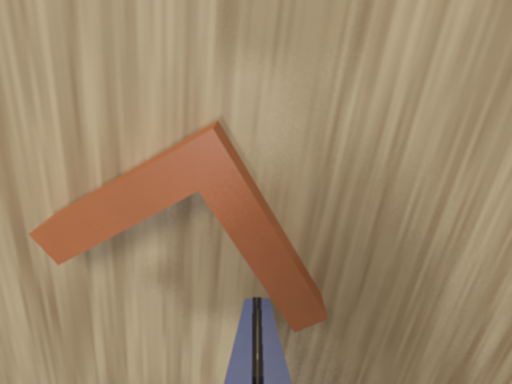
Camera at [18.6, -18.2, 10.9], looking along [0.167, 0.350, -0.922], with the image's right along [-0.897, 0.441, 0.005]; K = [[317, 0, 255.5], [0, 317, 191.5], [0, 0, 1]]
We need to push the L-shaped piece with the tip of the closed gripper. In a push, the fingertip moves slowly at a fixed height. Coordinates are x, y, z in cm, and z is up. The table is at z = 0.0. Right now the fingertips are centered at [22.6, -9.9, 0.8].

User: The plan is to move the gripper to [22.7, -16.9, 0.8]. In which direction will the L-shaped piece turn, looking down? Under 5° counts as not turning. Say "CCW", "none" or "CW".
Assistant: none

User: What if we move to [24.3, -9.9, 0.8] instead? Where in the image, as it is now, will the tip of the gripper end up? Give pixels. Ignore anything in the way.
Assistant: [220, 320]

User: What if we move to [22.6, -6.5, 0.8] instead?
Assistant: [290, 359]

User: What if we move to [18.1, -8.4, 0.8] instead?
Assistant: [374, 291]

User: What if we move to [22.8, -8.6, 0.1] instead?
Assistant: [266, 316]
